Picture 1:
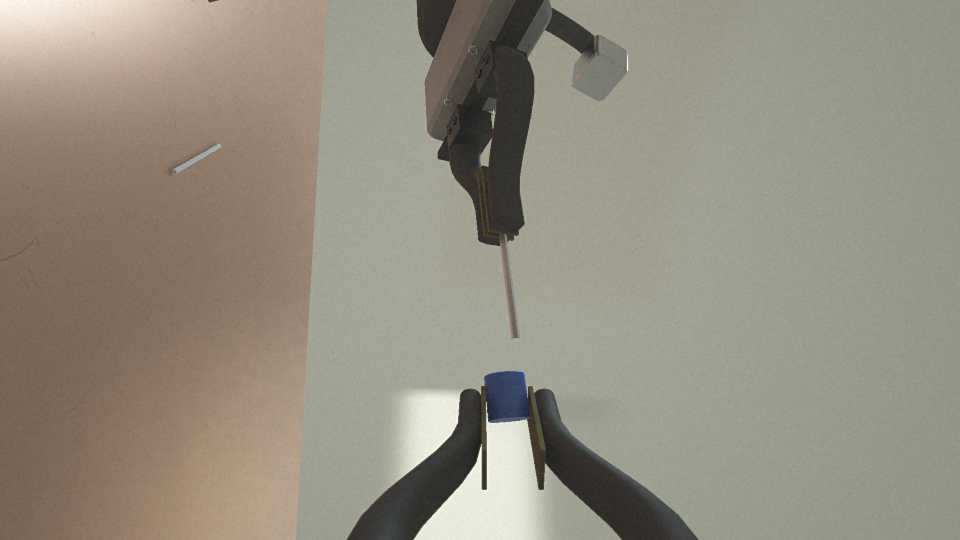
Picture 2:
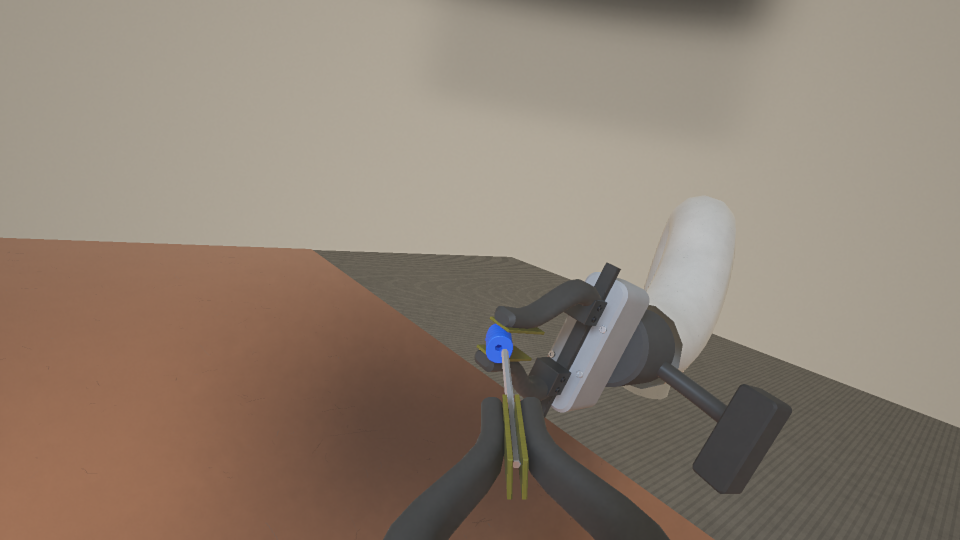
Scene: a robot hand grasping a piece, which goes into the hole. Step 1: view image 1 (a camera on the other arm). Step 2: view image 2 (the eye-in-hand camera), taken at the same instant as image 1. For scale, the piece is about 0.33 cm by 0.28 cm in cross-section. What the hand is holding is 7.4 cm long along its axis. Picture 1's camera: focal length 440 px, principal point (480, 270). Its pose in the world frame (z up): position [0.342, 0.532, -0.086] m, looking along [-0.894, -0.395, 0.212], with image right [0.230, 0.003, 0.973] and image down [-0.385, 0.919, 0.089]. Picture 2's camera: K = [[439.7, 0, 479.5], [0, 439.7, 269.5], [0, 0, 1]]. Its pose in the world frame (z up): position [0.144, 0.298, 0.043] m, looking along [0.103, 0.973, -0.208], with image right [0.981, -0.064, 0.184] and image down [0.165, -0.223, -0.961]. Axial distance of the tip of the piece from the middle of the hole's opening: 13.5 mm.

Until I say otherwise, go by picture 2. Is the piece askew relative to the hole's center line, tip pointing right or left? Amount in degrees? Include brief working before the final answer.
Tip at (504, 351)
50 mm back along its center line: (511, 416)
If it were straight, that would be at (511, 416)
The difference has a component of 0.1 px left
At about 2.79 px/mm, that's 0.1 / 2.79 = 0.0 mm
Its rear end leans asin(0.0 / 50) = 0° that way
=> 0°
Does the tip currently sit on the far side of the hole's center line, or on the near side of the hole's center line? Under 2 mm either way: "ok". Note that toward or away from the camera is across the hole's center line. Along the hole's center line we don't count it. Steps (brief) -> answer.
Picture 2: tip at (504, 351), hole at (498, 348)
Picture 1: tip at (516, 338), hole at (506, 375)
Let g be the gap along the axis, d the offset away from picture 2's camera, and s the offset to the right in picture 2
s ≈ 2.7 mm
In picture 2 it looks 1.8 mm out along the axis: 0.45 g + 0.89 d - 0.01 s = 1.8
In picture 1 it looks 13.2 mm out along the axis: 0.98 g + 0.11 d + 0.17 s = 13.2
Solving: g = 13.5 mm, d = -4.8 mm
=> Near side
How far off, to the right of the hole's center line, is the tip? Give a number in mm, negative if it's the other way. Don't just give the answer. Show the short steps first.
Tip at (504, 351), hole at (498, 348)
Gap along the axis ≈ 13.5 mm
Pushed straight in, it lands at (503, 339)
Its miss has a component of 5.5 px right
Scale that way ≈ 2.0 px/mm
Offset = 5.5 / 2.0 = 2.8 mm
=> 2.8
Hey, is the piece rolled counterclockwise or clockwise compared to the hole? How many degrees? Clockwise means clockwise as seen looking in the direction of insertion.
Hard to tell from this view: somewhere between 14° counterclockwise and 50° counterclockwise. A closer look or another angle would help.
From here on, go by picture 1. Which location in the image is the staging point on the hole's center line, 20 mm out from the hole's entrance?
(500, 324)
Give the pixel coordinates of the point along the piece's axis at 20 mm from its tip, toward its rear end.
(509, 291)
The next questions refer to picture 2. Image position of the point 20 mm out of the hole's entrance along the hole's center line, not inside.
(500, 368)
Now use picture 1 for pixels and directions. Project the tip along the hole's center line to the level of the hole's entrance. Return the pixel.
(520, 373)
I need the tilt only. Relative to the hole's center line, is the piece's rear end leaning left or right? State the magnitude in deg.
0°
